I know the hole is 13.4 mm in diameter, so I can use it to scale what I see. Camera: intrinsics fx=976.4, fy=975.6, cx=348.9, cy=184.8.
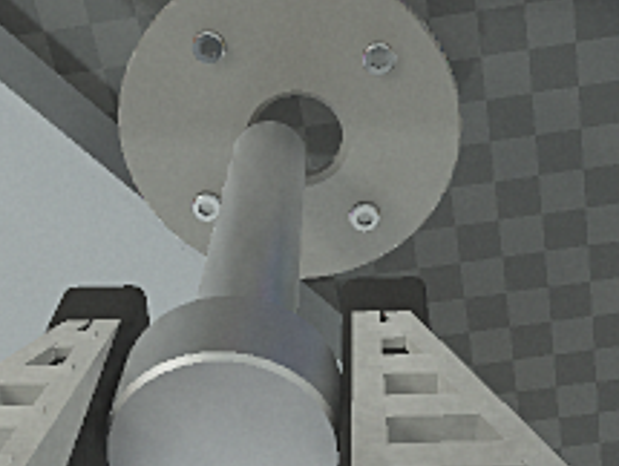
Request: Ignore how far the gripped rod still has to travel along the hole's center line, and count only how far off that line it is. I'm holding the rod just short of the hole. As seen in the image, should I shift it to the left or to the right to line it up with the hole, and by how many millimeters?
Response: To the right, 3.7 mm
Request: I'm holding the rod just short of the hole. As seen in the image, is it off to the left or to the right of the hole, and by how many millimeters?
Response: To the left, 3.7 mm
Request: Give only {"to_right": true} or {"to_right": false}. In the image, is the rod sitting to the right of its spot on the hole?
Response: {"to_right": false}
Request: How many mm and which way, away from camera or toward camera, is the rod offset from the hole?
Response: 2.9 mm away from the camera.
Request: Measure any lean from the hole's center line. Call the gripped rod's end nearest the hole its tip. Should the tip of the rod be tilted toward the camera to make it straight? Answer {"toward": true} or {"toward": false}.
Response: {"toward": true}
